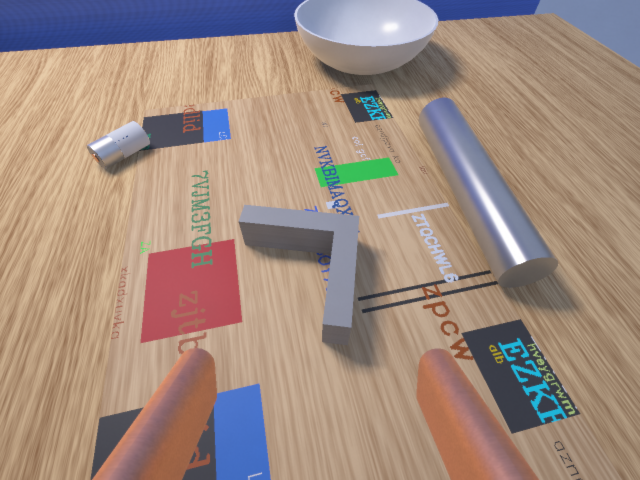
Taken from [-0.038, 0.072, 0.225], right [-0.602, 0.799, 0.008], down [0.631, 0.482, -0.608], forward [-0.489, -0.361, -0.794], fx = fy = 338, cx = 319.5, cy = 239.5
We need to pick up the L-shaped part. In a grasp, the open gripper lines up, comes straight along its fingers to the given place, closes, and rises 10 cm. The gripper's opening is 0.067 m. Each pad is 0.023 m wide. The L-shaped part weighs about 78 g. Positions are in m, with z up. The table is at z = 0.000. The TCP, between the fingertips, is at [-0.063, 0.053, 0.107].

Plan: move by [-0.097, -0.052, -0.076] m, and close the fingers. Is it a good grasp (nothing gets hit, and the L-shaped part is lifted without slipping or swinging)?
Yes.

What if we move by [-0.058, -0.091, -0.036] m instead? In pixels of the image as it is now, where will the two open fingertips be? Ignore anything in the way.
[198, 219] and [310, 220]

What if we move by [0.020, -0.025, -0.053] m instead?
[173, 412] and [320, 412]

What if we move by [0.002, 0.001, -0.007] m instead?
[219, 391] and [413, 391]
